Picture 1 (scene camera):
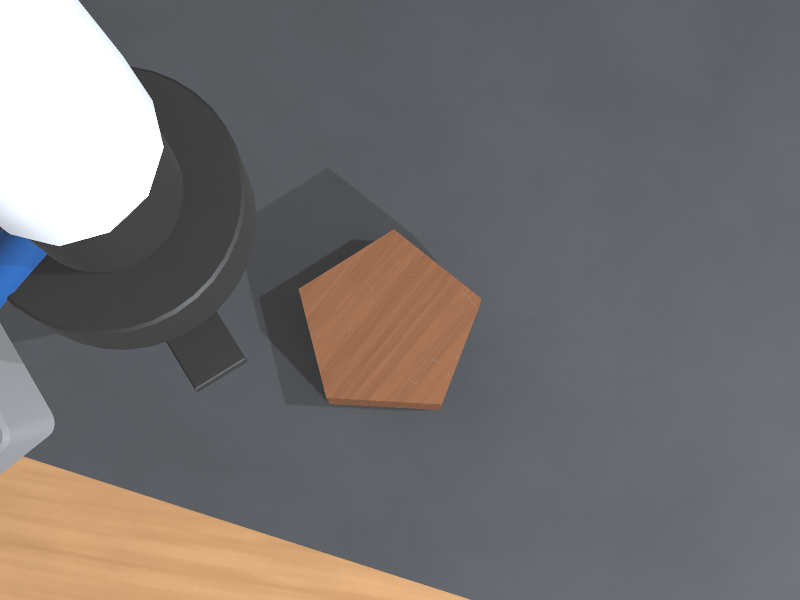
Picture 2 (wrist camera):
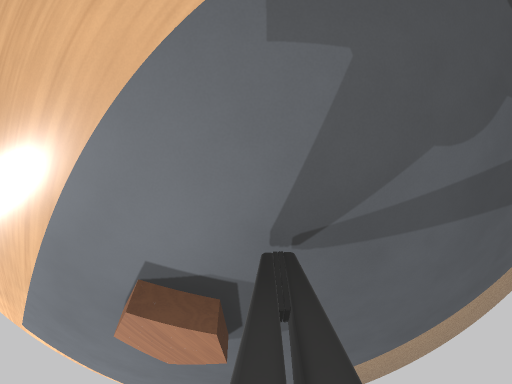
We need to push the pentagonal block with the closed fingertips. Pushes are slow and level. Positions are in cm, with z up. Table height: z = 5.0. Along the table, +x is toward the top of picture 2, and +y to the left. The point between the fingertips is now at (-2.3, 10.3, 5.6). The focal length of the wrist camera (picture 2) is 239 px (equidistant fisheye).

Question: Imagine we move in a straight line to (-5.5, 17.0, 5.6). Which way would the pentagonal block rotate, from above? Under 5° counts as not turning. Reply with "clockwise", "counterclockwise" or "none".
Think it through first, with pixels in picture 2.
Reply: The push goes from (277, 258) to (138, 296).
In picture 2, it goes mostly left.
The center of mass is at (172, 331). Projected to the push's height, it's at (173, 324).
The push's line passes above the center of mass.
Pushing left, above the center of mass, turns it counterclockwise.
Answer: counterclockwise

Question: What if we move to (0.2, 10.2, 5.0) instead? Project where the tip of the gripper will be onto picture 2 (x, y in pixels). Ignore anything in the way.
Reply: (282, 194)

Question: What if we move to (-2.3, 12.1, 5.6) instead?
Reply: (228, 258)

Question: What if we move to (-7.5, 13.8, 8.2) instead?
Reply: (201, 366)

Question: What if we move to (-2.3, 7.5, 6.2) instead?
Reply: (351, 265)
